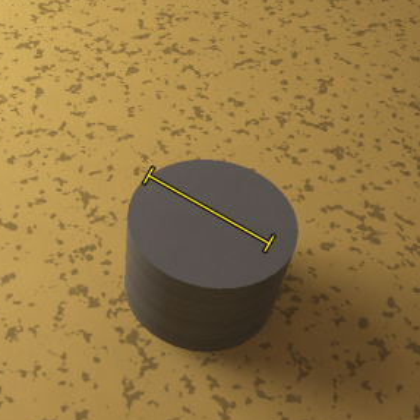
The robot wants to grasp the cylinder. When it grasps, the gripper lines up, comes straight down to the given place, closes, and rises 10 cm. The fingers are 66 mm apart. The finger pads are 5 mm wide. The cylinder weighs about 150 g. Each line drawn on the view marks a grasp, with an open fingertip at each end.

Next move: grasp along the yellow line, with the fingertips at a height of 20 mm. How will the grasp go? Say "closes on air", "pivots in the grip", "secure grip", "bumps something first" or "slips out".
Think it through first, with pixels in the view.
Open fingertips: (148, 175) and (269, 243)
Way in: a finger hits the cylinder at (287, 202).
Answer: bumps something first
